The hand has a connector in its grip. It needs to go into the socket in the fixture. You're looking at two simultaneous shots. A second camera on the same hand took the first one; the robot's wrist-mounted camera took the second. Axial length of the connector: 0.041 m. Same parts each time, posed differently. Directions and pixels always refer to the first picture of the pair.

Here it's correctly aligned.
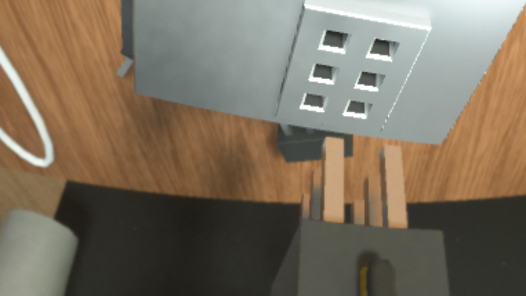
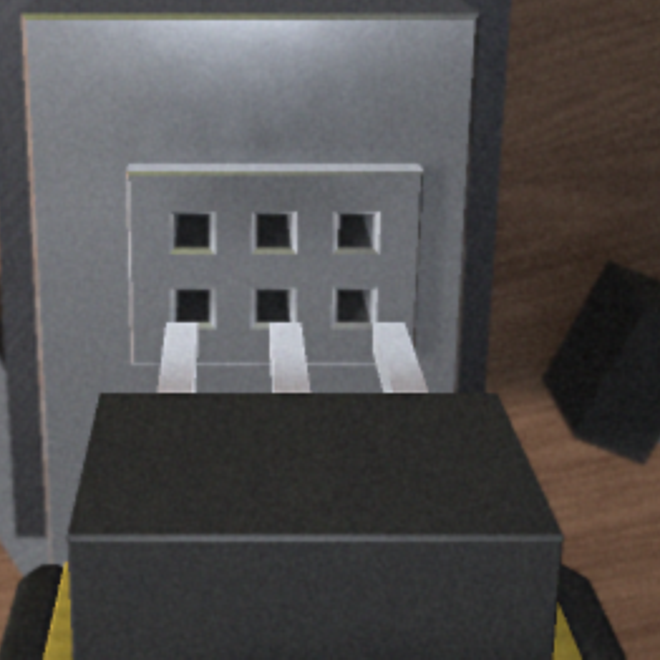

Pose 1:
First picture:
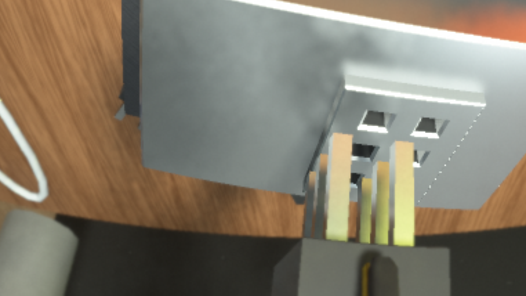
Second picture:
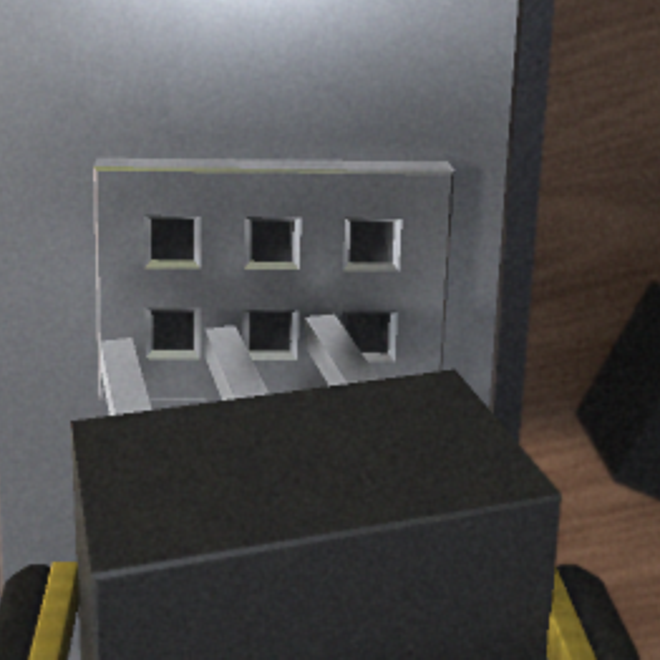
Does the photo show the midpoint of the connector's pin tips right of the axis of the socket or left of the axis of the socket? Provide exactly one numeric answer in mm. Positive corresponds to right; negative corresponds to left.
-6.9
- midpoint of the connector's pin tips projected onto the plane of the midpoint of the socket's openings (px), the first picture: (354, 136)
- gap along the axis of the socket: 6.7 mm

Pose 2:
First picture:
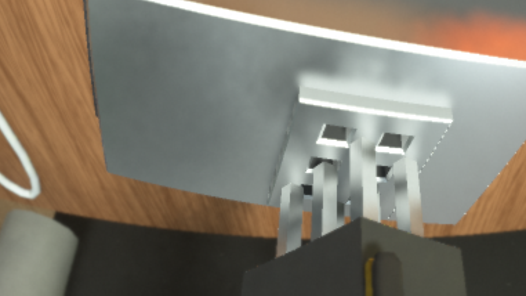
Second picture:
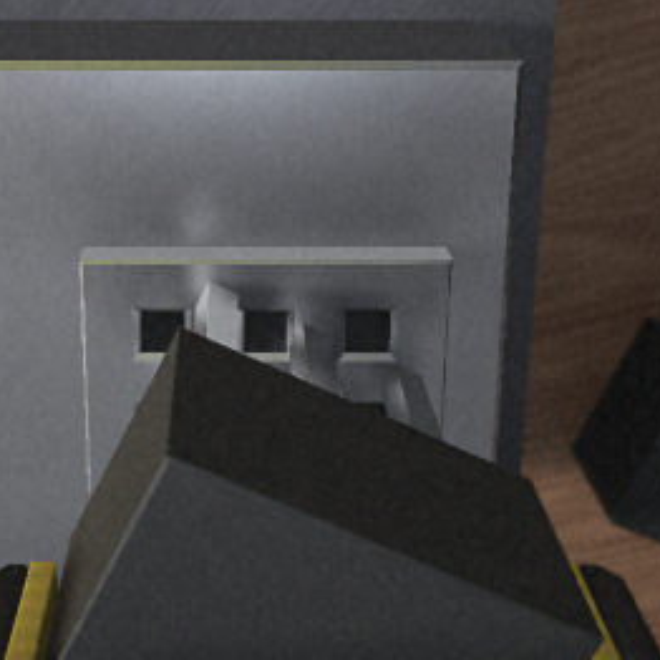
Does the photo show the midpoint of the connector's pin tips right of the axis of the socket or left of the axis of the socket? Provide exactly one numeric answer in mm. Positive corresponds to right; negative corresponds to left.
-0.8
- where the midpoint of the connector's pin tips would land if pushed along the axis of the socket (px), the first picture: (347, 176)
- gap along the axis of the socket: 0.2 mm

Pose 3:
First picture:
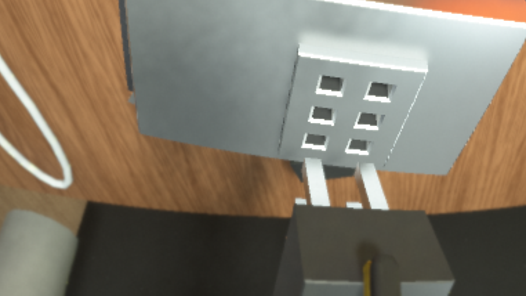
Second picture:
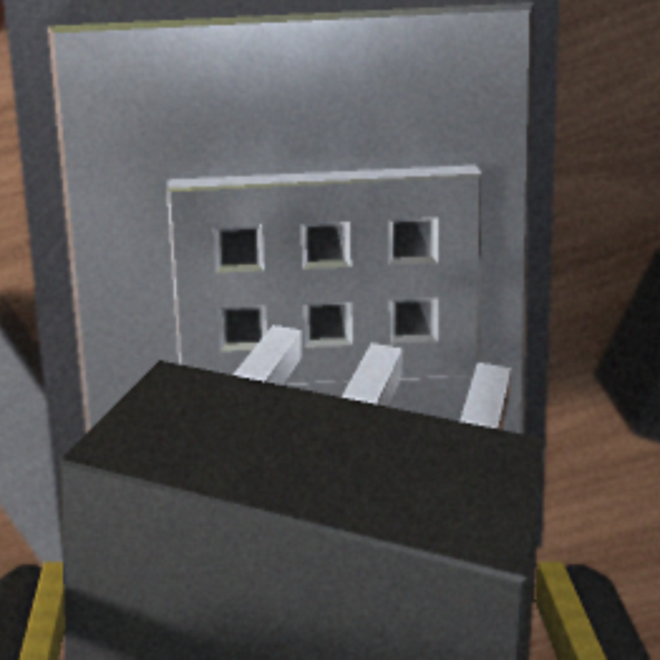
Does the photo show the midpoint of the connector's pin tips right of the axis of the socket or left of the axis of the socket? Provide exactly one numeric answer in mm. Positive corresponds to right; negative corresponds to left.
-4.3
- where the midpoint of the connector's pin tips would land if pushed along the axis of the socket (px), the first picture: (329, 126)
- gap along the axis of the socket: 24.0 mm

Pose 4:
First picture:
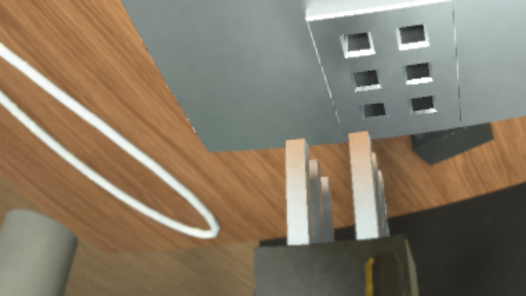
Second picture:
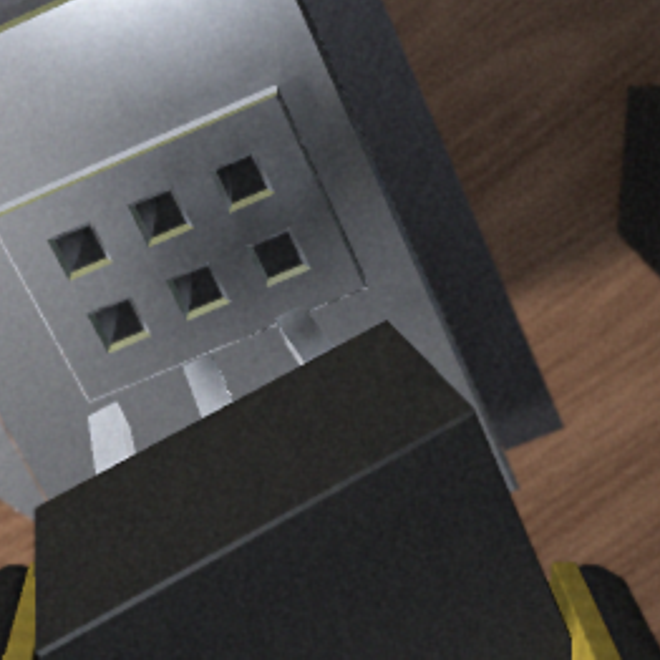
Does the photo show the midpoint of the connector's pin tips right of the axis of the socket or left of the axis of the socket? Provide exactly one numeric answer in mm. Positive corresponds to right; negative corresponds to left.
-12.3
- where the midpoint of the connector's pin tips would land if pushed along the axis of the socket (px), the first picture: (339, 87)
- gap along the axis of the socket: 20.5 mm
